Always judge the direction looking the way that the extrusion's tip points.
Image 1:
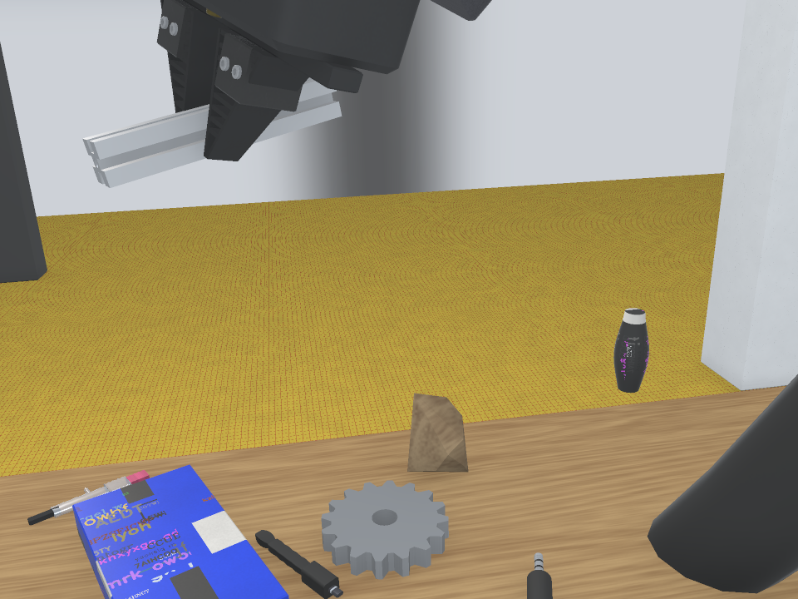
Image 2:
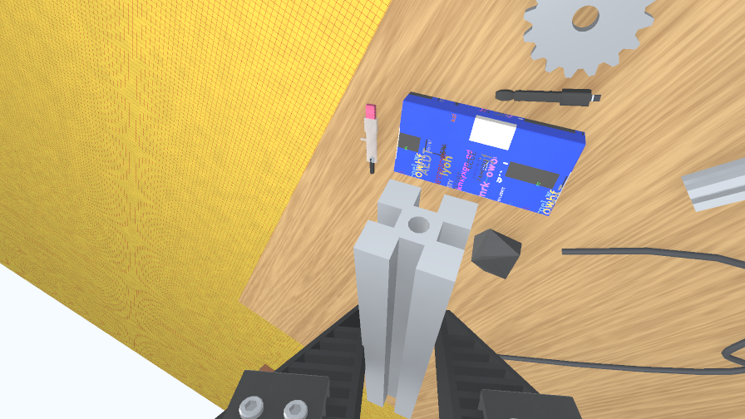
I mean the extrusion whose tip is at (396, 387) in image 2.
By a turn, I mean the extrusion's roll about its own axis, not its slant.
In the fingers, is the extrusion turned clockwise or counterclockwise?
Clockwise
